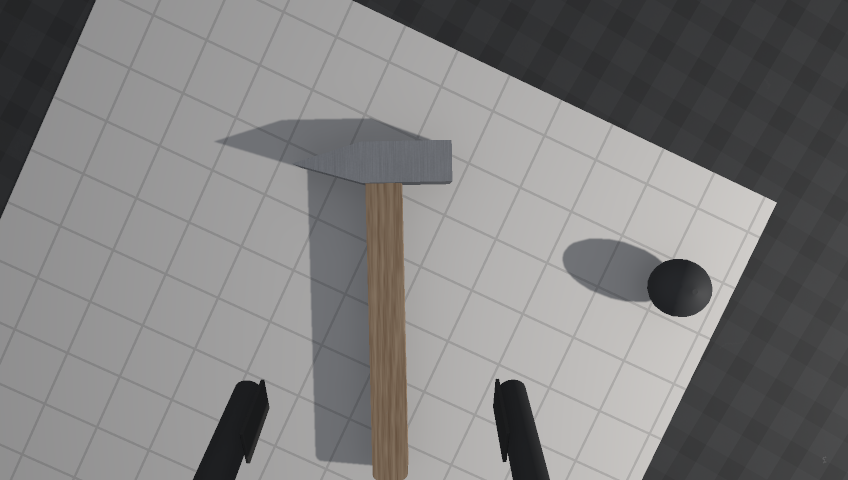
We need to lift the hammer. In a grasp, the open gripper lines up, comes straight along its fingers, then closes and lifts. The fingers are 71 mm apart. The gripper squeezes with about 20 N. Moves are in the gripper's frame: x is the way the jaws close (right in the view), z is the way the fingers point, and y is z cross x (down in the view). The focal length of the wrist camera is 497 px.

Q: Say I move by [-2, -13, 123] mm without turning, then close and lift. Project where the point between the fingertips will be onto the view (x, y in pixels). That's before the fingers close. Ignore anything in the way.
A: [391, 202]

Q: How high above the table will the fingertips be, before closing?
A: 8 mm

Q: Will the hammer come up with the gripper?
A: Yes.

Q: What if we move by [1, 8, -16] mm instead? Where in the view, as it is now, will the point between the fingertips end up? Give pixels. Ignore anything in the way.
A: [381, 453]

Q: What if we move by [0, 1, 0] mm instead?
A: [381, 395]

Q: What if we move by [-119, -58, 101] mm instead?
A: [119, 127]

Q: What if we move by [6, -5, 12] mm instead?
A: [401, 355]

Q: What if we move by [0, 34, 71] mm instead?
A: [393, 336]

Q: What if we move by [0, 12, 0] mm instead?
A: [382, 421]

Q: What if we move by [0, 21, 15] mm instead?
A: [385, 408]
